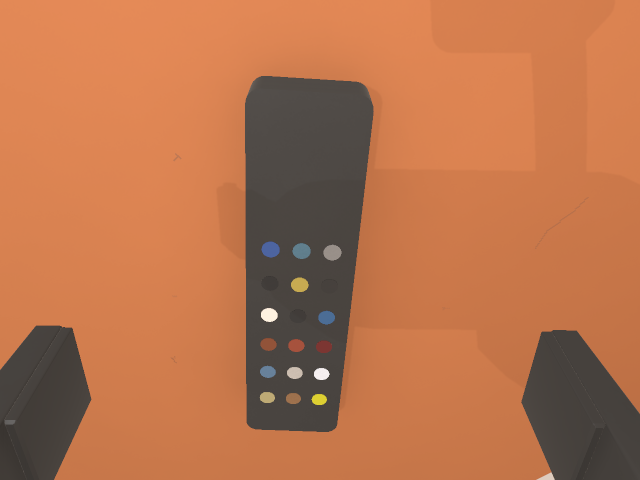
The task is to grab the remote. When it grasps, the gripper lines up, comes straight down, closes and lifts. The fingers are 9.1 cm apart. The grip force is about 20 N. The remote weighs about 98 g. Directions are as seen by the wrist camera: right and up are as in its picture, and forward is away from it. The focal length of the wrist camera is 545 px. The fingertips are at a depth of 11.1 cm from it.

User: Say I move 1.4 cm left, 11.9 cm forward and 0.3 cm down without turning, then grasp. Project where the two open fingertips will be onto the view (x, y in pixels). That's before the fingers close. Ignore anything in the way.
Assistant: [172, 307] and [388, 309]

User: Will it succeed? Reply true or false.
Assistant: true
